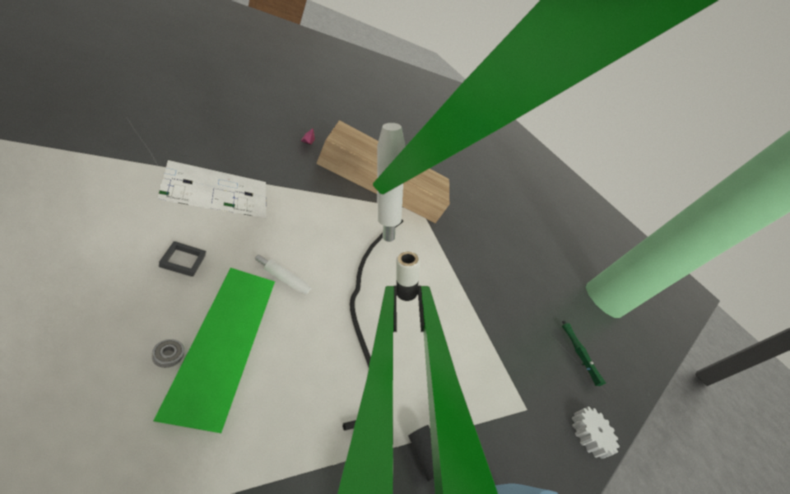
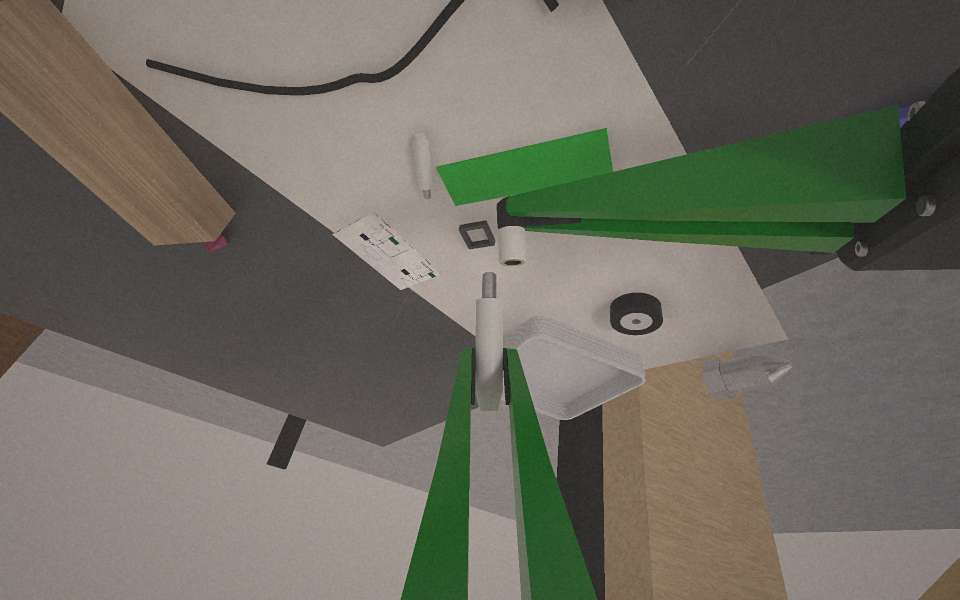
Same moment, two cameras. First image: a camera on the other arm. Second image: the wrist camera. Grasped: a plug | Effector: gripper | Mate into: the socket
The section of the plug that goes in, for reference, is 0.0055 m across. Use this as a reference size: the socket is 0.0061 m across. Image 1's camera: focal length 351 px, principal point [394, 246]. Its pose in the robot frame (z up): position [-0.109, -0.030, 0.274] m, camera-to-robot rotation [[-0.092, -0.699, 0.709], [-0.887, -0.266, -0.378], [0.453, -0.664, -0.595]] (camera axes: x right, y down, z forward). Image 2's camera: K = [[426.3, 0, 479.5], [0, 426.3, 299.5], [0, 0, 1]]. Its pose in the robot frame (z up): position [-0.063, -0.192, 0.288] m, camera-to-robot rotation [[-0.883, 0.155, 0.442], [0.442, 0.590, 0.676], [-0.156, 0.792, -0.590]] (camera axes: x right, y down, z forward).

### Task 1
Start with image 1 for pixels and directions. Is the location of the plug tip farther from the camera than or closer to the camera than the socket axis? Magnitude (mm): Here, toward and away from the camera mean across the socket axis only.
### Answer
farther, 12.1 mm

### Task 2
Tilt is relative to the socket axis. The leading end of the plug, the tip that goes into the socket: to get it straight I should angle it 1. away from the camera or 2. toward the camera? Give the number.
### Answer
1

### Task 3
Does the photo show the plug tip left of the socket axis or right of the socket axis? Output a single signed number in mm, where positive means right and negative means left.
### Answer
-8.4

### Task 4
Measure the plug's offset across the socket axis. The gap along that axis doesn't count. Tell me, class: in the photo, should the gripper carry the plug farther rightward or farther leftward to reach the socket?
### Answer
It should carry it farther rightward.

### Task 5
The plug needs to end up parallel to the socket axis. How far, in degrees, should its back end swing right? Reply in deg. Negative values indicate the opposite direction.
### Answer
-2

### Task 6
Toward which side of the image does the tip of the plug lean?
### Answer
Left
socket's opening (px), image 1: [408, 258]
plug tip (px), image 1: [388, 239]
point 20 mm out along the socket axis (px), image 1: [409, 221]
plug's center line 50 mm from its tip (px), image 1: [391, 130]
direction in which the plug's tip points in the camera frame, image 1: [-0.03, 0.75, 0.66]
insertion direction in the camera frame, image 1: [0.00, 0.74, 0.68]
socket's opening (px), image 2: [512, 262]
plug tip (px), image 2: [489, 273]
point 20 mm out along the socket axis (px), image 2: [515, 317]
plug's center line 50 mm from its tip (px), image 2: [489, 406]
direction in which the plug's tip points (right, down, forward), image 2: [0.01, -0.97, 0.22]
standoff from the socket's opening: 0.2 mm
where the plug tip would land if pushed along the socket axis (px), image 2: [489, 272]
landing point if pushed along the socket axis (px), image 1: [388, 239]
